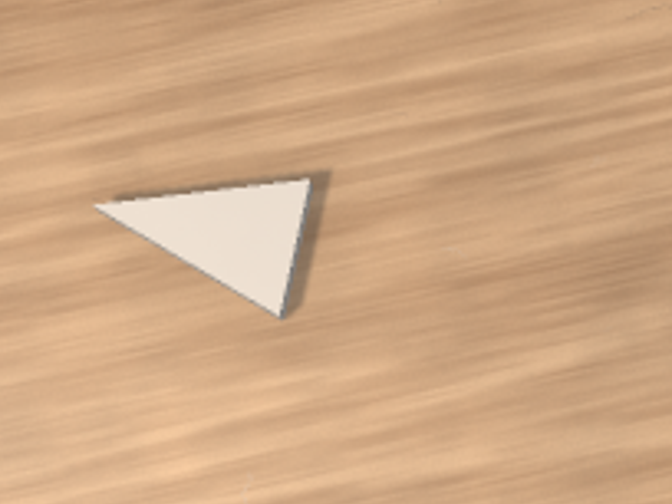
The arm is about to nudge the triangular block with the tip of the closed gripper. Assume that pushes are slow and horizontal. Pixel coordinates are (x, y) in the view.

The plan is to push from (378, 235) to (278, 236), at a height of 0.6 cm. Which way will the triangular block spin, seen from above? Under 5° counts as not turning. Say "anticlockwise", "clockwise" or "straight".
straight
